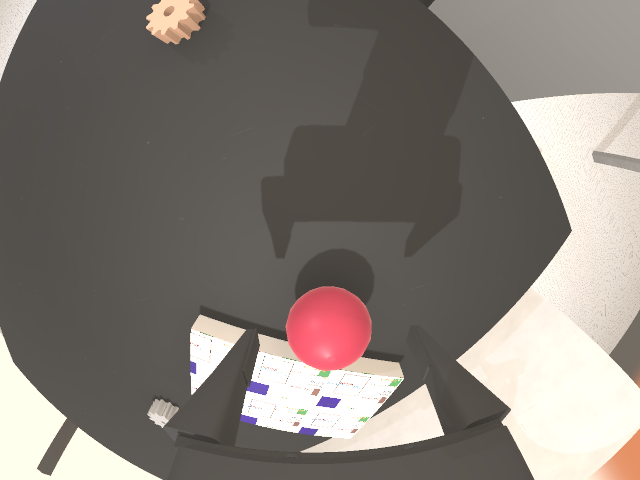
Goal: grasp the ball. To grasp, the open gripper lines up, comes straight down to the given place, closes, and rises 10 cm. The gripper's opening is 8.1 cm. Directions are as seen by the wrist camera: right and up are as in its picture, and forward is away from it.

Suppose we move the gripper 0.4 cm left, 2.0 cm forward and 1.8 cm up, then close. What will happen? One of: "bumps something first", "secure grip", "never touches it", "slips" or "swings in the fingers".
slips

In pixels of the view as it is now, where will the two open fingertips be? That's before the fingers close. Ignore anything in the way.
(258, 296) and (393, 294)

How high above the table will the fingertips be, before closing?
3.0 cm

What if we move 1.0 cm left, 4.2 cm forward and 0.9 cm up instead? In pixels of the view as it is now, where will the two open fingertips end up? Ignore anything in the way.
(258, 301) and (375, 300)

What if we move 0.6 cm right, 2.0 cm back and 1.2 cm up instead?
(260, 329) and (434, 322)
